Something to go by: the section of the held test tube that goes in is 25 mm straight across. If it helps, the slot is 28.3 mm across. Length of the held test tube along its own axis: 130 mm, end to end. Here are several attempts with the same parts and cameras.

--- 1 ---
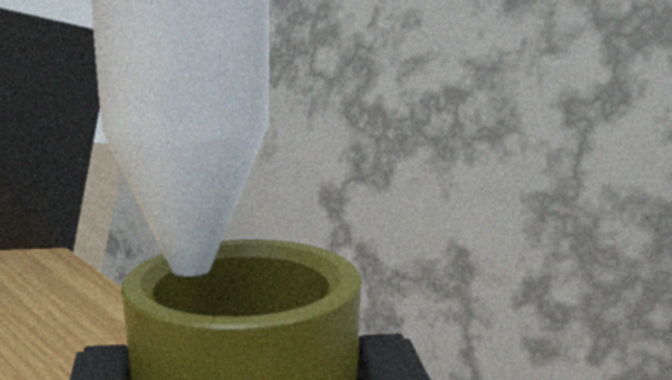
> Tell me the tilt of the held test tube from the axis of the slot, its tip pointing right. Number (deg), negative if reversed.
-1
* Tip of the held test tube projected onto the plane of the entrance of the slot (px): x=190, y=271

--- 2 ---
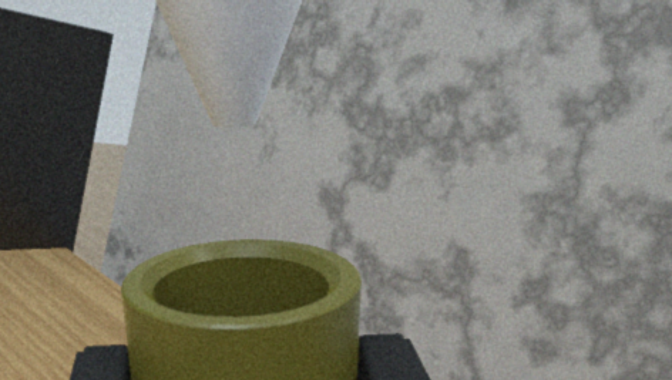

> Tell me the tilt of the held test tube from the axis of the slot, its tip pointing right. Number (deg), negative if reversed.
0
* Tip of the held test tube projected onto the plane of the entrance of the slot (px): x=239, y=275

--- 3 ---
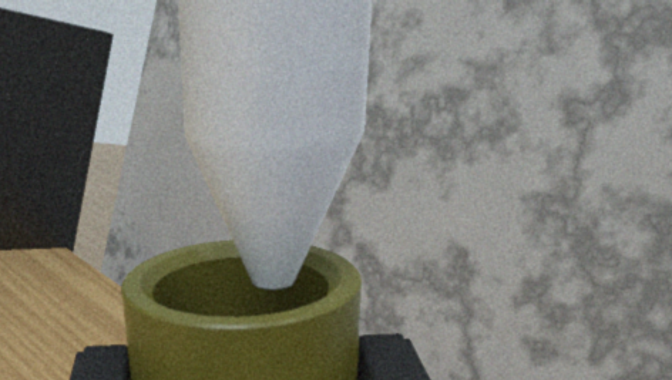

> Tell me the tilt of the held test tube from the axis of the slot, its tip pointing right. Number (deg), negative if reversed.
-1
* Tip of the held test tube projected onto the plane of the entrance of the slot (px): x=273, y=282

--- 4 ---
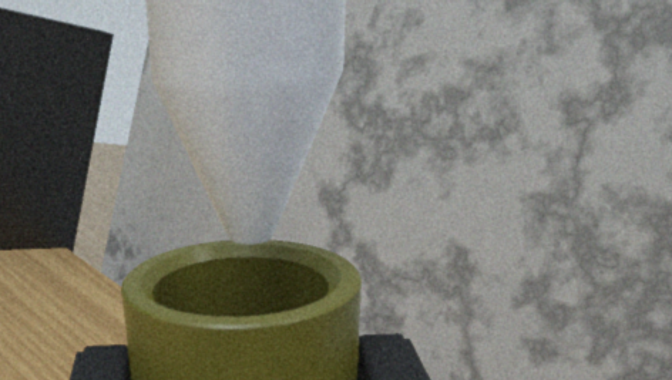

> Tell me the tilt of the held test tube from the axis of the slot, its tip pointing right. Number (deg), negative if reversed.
0
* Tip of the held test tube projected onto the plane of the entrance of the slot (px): x=252, y=290

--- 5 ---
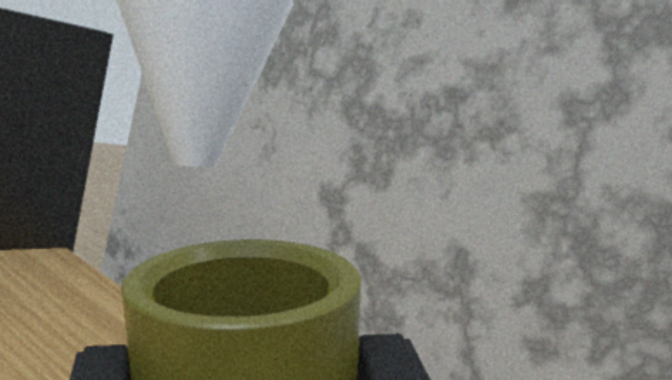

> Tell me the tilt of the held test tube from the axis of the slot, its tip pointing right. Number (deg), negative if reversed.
-6
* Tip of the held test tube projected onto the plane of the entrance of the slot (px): x=201, y=275

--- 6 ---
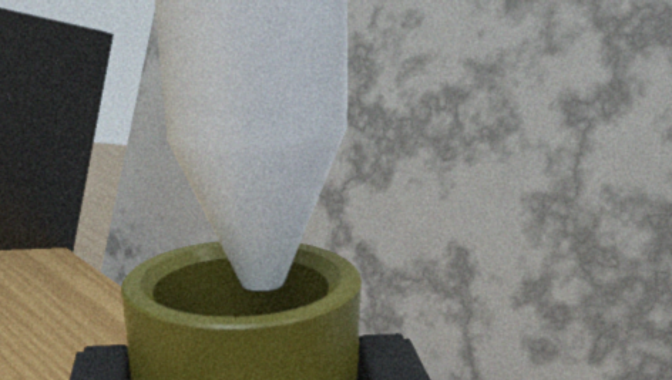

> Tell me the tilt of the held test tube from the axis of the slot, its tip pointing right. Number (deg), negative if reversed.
1
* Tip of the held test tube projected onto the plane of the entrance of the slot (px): x=262, y=285

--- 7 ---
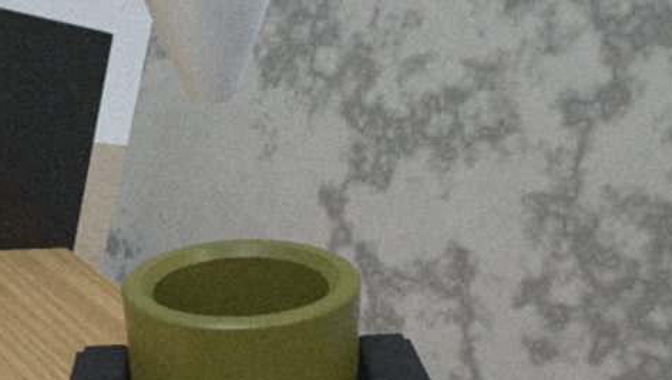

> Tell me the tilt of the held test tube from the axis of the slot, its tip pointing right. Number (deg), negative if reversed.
0
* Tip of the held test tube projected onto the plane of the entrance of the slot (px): x=220, y=274

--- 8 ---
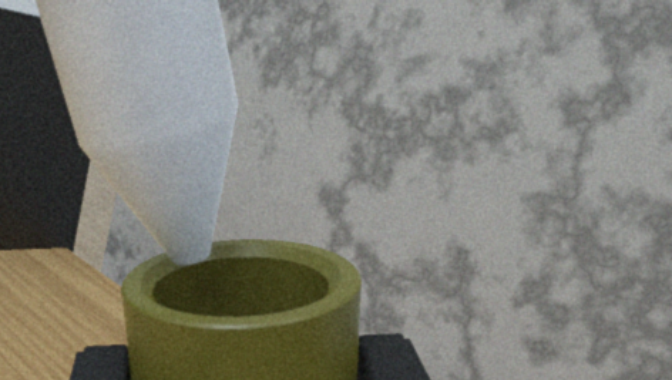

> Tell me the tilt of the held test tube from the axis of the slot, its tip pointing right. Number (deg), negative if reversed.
10
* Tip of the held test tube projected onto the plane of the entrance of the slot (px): x=192, y=265
